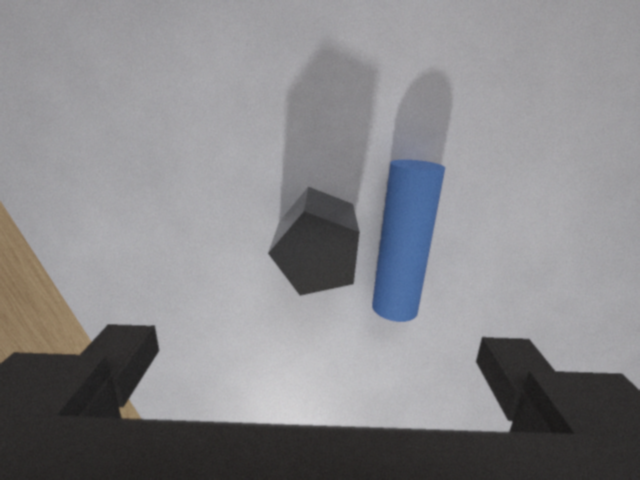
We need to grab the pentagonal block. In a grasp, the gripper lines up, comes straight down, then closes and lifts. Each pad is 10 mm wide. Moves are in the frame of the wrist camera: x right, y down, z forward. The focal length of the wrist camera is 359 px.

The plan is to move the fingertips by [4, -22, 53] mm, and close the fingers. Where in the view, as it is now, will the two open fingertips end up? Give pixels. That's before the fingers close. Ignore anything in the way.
[218, 259] and [436, 266]

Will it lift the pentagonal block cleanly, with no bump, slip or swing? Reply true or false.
false

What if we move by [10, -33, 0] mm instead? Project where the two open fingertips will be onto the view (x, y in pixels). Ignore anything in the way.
[188, 234] and [508, 245]
